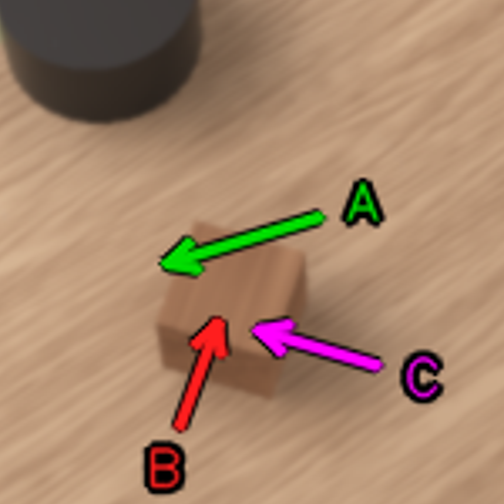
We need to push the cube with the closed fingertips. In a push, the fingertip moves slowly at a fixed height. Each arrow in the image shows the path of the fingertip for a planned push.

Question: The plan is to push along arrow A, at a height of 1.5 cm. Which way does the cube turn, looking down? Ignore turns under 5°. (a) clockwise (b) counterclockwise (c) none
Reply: b
